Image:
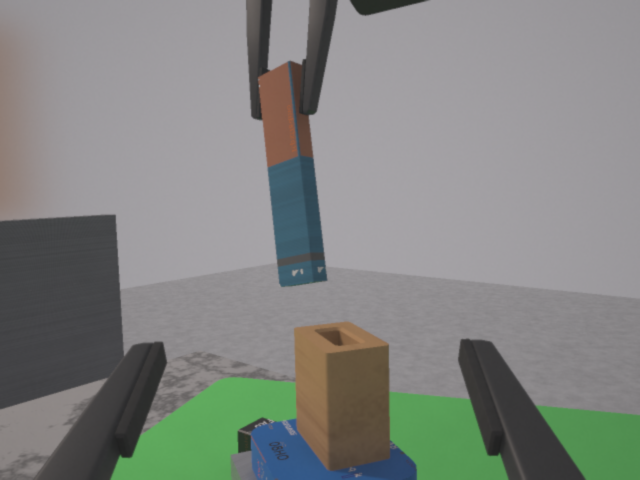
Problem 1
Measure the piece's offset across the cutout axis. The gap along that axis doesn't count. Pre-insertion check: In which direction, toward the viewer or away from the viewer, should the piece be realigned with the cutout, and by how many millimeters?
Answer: Toward the viewer, 37.6 mm
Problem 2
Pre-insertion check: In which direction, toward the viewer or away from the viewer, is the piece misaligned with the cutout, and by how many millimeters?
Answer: Away from the viewer, 37.6 mm
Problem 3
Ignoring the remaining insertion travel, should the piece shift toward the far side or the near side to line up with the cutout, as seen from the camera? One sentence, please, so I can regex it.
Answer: It should shift toward the near side.
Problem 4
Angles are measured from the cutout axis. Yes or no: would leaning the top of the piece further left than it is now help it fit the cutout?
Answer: no
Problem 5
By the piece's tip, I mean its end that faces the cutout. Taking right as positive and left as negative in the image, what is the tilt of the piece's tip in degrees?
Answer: 5°
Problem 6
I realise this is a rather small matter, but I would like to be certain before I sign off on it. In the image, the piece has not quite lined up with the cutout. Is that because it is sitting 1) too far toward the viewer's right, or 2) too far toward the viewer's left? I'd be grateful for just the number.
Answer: 2
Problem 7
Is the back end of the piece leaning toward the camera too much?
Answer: No
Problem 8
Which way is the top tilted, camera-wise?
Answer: Away from the camera.
